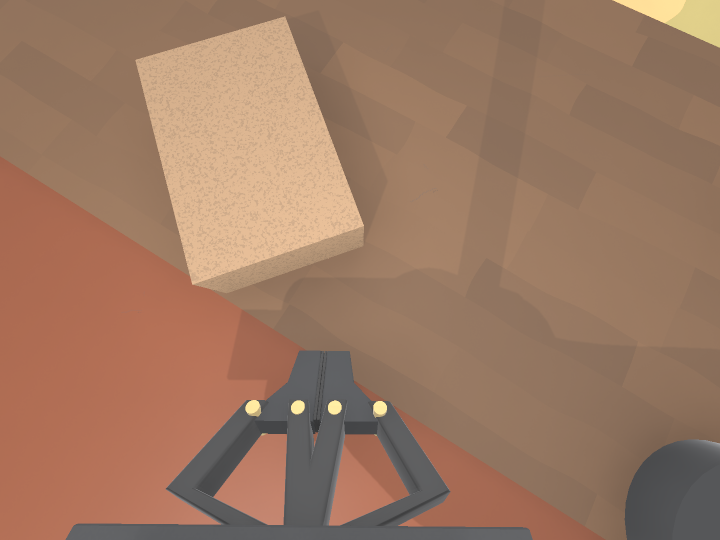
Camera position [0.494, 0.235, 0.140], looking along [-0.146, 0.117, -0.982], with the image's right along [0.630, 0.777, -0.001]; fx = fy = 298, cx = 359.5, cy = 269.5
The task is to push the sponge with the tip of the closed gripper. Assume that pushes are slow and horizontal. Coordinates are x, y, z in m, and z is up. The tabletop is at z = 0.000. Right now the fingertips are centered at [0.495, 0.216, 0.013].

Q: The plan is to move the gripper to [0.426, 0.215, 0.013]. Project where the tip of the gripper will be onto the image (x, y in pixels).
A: [230, 234]

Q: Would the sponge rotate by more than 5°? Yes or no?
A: Yes

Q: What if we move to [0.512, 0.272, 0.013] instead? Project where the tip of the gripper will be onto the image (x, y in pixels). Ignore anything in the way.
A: [454, 303]

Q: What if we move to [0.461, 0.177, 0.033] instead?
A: [168, 358]

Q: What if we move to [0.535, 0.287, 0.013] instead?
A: [517, 322]
